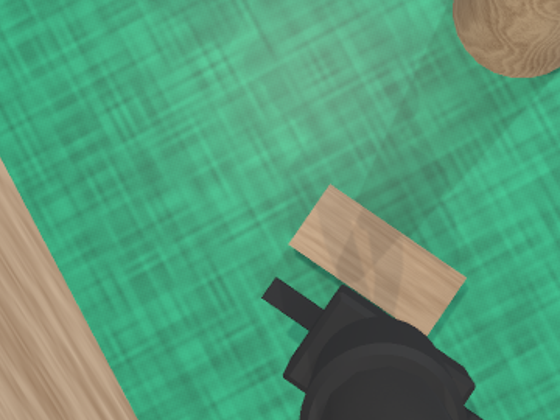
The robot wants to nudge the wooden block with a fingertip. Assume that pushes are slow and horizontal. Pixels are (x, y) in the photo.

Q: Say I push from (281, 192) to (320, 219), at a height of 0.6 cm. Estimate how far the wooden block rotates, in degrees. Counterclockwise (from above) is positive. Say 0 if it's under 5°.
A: 0

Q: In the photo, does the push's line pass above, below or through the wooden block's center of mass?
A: Through it

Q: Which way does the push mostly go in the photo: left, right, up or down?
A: right
